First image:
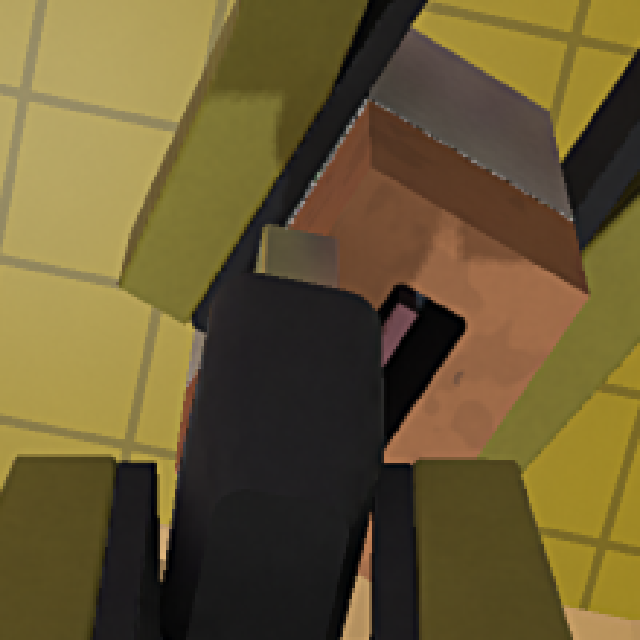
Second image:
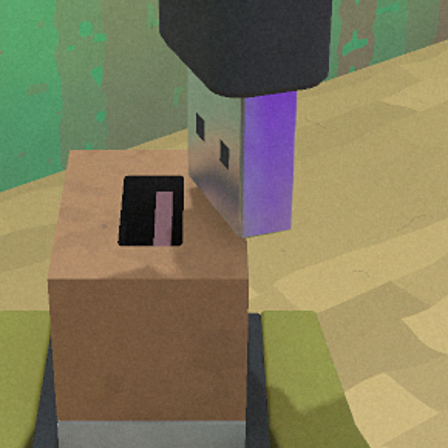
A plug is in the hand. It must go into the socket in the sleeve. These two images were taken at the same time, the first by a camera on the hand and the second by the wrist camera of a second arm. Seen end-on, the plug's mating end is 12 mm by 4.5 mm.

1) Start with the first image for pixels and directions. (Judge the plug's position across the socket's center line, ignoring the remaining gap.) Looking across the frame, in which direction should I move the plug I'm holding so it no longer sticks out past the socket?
To the right.
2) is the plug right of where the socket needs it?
no
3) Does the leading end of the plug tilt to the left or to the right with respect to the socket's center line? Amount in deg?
0 deg
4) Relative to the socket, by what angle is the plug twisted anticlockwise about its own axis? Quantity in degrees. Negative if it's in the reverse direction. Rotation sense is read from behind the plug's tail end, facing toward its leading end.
20
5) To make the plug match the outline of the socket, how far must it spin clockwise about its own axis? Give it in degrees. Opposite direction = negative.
20
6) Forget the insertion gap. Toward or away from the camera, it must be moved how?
Away from the camera
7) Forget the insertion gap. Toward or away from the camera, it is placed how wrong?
Too much toward the camera
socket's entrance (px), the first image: (377, 386)
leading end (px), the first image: (282, 325)
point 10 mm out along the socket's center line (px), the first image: (379, 455)
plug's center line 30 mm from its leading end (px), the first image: (267, 555)
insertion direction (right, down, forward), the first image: [0.02, -0.47, 0.88]
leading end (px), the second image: (238, 202)
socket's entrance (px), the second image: (152, 209)
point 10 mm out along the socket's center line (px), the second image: (149, 92)
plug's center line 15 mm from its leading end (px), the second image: (241, 20)
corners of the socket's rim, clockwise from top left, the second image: (124, 175), (184, 175), (182, 246), (117, 246)
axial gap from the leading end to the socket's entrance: 0.9 mm
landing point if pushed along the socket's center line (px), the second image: (238, 213)
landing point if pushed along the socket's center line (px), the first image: (283, 319)
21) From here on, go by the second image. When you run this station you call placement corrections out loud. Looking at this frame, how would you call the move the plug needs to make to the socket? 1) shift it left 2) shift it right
1
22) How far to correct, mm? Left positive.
6.9 mm
